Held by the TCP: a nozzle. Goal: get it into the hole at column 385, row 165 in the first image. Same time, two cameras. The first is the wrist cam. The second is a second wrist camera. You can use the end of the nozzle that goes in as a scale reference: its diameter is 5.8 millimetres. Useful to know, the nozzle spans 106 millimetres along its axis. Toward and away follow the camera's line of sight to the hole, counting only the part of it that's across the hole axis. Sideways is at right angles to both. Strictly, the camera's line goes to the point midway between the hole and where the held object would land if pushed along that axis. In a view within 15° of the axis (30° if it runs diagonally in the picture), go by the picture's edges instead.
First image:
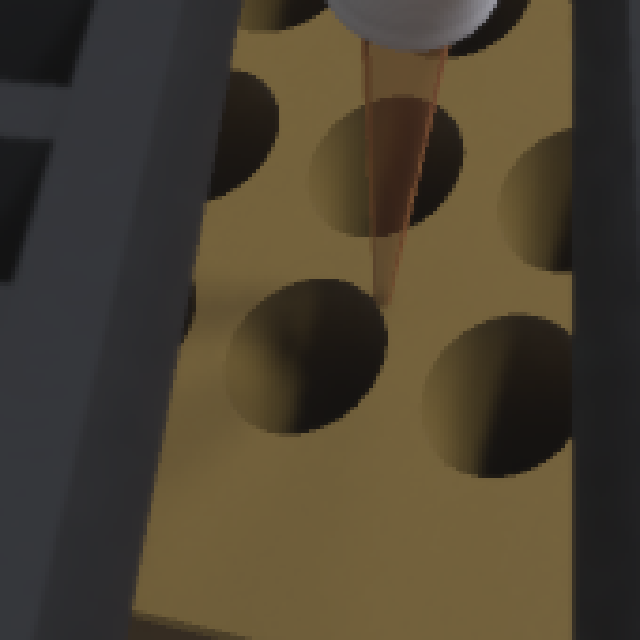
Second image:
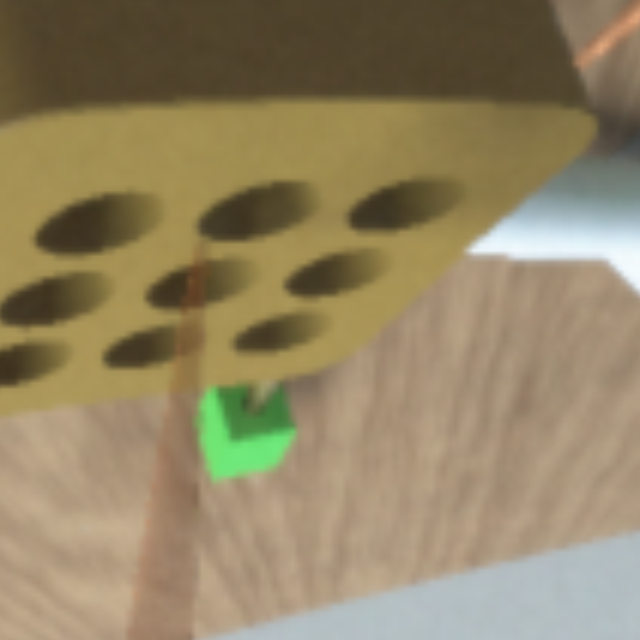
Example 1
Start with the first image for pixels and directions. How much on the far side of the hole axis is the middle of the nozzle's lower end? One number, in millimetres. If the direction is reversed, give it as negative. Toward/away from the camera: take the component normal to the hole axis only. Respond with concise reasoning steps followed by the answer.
The first image: leading end at x=382, y=298, hole at x=385, y=165
The second image: leading end at x=201, y=243, hole at x=203, y=284
Let g be the gap along the axis, d the offset away from the first image's camera, and s the offset to the right in the first image
s ≈ -4.7 mm
In the first image it looks -7.6 mm out along the axis: 0.61 g + 0.79 d + 0.02 s = -7.6
In the second image it looks -3.7 mm out along the axis: 0.93 g + 0.35 d + 0.14 s = -3.7
Solving: g = 0.4 mm, d = -9.8 mm
Answer: -9.8
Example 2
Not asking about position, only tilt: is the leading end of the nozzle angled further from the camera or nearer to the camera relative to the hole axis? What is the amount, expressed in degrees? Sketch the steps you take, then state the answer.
Leading end at x=382, y=298
30 mm back along its center line: x=402, y=76
If it were straight, that would be at x=229, y=46
The difference has a component of 93.3 px nearer to the camera
At about 12.93 px/mm, that's 93.3 / 12.93 = 7.2 mm
Its back end leans asin(7.2 / 30) = 14° that way, so its leading end points further from the camera
Answer: 14 degrees further
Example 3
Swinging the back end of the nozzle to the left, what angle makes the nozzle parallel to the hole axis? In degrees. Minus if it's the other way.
15
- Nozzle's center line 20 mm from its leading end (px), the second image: x=180, y=443
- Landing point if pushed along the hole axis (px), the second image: x=200, y=240
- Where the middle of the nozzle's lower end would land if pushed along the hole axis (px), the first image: x=384, y=301
